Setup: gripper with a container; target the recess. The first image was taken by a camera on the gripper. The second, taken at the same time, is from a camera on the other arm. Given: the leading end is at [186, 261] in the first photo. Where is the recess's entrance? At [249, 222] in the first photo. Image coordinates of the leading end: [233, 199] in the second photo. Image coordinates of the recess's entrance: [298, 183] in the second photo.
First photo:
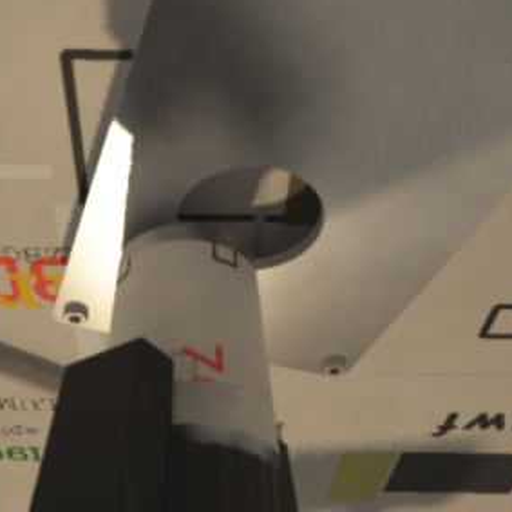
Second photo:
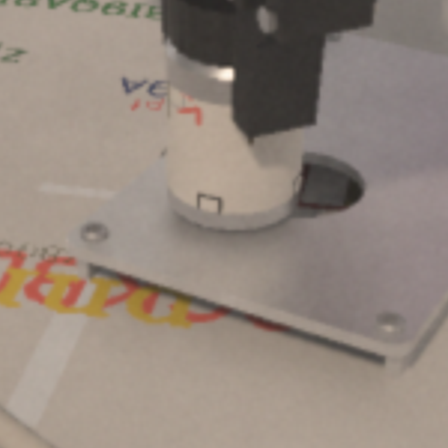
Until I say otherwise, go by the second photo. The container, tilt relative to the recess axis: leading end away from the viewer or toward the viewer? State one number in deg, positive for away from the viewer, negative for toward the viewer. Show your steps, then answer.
If it were straight, the container would be seen about 60° from end-on
It's seen about 57° from end-on
Its tail end leans 60 - 57 = 3° toward the viewer, so its leading end points away from the viewer
Answer: 3
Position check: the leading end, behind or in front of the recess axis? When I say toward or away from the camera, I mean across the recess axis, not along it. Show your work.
The second photo: leading end at [233, 199], recess at [298, 183]
The first photo: leading end at [186, 261], recess at [249, 222]
Let g be the gap along the axis, d the offset away from the second photo's camera, and s the offset to the right in the second photo
s ≈ -14.8 mm
In the second photo it looks -4.5 mm out along the axis: 0.87 g + 0.49 d + 0.01 s = -4.5
In the first photo it looks 7.0 mm out along the axis: 0.74 g - 0.67 d + 0.01 s = 7.0
Solving: g = 0.6 mm, d = -10.0 mm
Answer: in front
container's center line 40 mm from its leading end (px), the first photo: [186, 477]
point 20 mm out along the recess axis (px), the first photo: [260, 308]
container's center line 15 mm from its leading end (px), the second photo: [234, 142]
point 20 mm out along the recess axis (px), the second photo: [302, 105]
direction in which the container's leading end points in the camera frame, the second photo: [-0.05, 0.83, 0.56]
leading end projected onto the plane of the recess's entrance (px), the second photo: [233, 202]
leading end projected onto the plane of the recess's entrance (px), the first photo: [186, 259]
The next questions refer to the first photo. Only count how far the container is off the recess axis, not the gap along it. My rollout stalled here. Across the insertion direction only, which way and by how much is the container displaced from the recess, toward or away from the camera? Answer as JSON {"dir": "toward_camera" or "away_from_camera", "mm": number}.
{"dir": "away_from_camera", "mm": 10.9}
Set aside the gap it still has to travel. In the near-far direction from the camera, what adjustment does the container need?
Move it nearer the camera.
